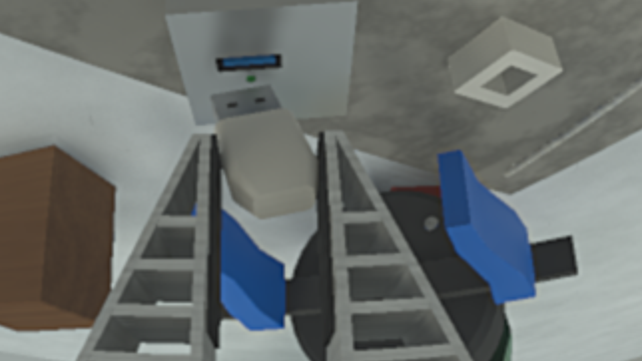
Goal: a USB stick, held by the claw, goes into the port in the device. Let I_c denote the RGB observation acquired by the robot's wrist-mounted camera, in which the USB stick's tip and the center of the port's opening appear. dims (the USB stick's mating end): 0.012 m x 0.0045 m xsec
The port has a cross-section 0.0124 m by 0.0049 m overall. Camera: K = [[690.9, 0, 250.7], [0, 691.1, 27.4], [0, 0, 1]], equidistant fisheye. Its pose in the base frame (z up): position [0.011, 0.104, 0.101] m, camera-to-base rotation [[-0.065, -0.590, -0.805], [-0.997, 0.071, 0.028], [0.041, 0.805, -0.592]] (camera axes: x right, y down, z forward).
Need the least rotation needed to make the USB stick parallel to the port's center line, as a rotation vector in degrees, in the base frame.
[-12, -30, 0]
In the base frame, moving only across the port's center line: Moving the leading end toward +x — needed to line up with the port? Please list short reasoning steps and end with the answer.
Move to the right ≈ 1.8 mm, along [-0.05, -1.00, 0.00]
Move further from the camera ≈ -7.8 mm, along [-1.00, 0.05, 0.00]
x: 1.8 × -0.05 + -7.8 × -1.0 = 7.7 mm
So: Yes
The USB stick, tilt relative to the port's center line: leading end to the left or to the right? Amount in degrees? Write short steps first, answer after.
Leading end at (241, 99)
30 mm back along its center line: (277, 186)
If it were straight, that would be at (247, 246)
The difference has a component of 31.9 px to the right
At about 6.05 px/mm, that's 31.9 / 6.05 = 5.3 mm
Its tail end leans asin(5.3 / 30) = 10° that way, so its leading end points to the left
So: Left, 10 degrees
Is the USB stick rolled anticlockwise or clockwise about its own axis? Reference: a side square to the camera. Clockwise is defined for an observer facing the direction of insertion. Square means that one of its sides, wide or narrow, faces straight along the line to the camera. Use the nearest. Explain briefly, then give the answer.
Across its leading end, its midline runs from (211, 104) to (271, 93)
Square to the camera, that would run from (212, 110) to (270, 87)
So it's rolled about 14° clockwise
So: Clockwise
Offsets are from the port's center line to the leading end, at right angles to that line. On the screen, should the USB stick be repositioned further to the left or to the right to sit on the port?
It should be repositioned further to the right.
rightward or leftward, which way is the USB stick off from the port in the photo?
leftward
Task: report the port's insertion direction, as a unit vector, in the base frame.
[0.00, 0.00, -1.00]
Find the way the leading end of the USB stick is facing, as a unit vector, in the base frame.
[-0.50, 0.20, -0.84]
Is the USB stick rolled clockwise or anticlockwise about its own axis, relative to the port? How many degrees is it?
Clockwise, 2 degrees
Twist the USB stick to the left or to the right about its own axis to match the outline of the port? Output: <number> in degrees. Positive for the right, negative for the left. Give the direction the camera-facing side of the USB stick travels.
-2
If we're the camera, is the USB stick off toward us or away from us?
away from us
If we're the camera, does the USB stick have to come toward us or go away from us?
toward us
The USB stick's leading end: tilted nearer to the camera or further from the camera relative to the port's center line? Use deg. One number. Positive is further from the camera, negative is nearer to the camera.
31
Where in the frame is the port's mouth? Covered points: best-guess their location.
(249, 63)
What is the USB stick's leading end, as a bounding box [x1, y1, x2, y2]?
[209, 83, 272, 114]
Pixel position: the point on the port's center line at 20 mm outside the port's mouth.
(253, 159)
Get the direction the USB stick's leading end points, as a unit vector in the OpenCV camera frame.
[-0.20, -0.37, 0.91]
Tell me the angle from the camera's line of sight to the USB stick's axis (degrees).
30 degrees
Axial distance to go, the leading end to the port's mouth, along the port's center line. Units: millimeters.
3.1 mm
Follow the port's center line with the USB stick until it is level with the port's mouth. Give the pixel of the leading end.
(241, 85)
